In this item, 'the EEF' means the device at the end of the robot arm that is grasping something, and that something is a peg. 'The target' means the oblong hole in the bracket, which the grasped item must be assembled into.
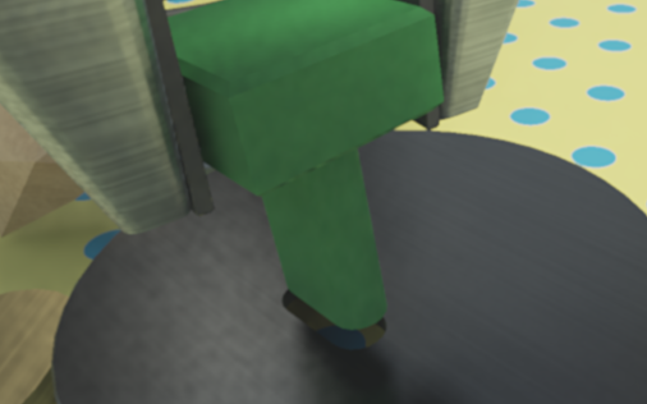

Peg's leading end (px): [335, 293]
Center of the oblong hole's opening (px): [333, 312]
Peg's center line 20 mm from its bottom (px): [306, 171]
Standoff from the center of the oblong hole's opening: 0.59 cm
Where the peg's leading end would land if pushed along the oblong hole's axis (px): [340, 325]
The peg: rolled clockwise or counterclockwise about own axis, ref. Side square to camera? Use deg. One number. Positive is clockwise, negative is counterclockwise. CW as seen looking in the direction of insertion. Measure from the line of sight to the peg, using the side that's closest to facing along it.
-28
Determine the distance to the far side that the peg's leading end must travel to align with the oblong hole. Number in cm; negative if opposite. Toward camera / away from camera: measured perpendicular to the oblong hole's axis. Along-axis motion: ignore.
+0.31
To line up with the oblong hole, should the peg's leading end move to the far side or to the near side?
Far side
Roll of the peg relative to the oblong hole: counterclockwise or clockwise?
Clockwise
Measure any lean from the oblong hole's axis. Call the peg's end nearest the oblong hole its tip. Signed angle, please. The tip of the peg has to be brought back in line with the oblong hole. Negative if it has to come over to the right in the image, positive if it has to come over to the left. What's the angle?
4°
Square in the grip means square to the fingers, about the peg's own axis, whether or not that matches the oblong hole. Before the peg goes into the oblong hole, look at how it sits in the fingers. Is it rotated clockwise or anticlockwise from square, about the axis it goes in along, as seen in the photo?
It's rotated anticlockwise from square.
